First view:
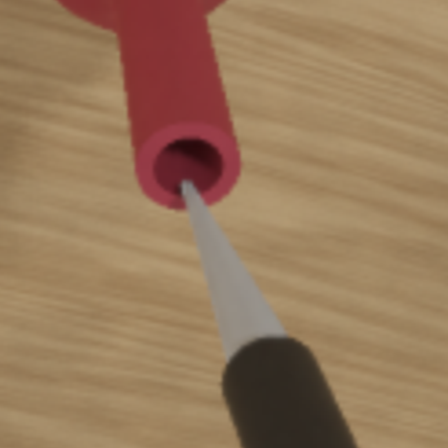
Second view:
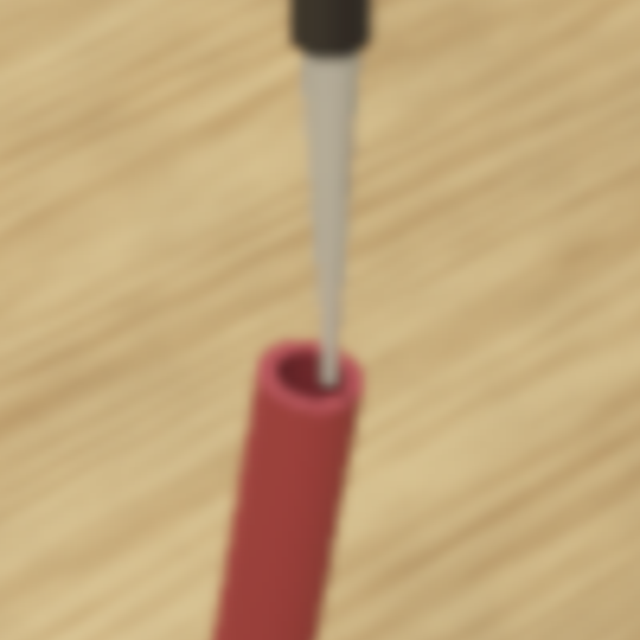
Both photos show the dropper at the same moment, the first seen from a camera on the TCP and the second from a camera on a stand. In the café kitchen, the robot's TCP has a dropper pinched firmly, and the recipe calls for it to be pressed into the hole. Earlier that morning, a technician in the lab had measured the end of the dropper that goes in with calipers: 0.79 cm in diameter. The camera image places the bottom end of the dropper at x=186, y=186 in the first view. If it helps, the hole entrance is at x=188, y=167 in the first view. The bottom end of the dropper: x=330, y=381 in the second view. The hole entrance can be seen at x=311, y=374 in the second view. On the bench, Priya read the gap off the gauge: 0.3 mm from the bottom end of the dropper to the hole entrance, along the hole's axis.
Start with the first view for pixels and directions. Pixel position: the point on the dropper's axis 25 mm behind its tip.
x=223, y=269
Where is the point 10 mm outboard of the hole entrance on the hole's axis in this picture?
x=196, y=210
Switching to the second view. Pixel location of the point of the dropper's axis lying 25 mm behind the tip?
x=330, y=215
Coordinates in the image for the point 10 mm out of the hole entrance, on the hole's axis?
x=321, y=315
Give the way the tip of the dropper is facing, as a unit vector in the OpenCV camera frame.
[0.06, 0.91, 0.42]
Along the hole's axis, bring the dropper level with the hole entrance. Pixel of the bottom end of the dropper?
x=330, y=383
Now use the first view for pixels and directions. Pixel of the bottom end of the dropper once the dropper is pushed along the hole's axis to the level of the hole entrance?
x=186, y=185
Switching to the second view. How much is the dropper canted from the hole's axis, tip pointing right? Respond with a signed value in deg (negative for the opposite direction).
9
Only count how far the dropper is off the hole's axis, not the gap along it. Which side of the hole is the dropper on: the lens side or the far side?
the lens side
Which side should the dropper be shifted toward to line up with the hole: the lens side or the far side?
the far side
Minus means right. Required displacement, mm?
2.6 mm
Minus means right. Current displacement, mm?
-2.6 mm
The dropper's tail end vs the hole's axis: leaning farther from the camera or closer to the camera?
farther
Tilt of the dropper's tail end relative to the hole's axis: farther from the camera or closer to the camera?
farther
